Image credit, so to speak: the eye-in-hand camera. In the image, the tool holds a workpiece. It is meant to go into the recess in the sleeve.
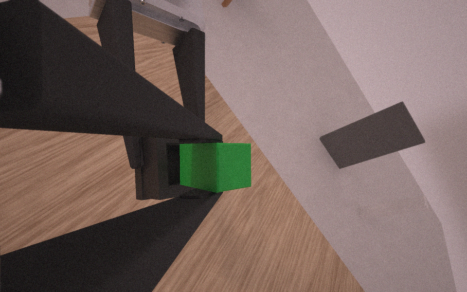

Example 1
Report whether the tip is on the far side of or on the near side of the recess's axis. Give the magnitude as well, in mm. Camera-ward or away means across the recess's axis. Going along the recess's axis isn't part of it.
Far side, 0.1 mm

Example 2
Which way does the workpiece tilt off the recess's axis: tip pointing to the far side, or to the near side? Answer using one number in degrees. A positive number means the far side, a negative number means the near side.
1

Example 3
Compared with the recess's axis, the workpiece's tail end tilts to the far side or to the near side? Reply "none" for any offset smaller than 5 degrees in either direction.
none

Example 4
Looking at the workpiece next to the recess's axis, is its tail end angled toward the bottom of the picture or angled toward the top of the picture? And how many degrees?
Down, 6 degrees

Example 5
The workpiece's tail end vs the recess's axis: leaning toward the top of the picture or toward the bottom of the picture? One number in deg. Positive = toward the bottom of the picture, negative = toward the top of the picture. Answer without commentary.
6

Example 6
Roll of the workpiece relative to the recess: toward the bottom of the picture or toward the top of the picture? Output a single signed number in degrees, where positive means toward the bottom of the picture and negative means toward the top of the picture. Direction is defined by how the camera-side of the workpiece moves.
0

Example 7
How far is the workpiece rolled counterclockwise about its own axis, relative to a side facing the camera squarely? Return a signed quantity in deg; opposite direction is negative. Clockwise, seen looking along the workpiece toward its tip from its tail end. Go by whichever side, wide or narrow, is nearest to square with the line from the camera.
7

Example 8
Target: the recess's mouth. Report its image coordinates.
(187, 164)

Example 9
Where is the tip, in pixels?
(196, 163)

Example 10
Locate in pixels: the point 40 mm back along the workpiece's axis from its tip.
(235, 166)

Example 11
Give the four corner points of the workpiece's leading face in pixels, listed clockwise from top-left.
(180, 145), (210, 145), (210, 179), (180, 182)

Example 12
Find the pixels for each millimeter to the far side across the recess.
1.2

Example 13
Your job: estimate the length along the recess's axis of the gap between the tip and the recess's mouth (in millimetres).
11.9 mm

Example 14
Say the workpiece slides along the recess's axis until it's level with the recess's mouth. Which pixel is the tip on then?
(187, 164)

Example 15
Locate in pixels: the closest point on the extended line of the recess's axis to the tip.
(196, 163)

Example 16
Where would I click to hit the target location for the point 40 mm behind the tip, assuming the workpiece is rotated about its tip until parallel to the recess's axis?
(235, 159)
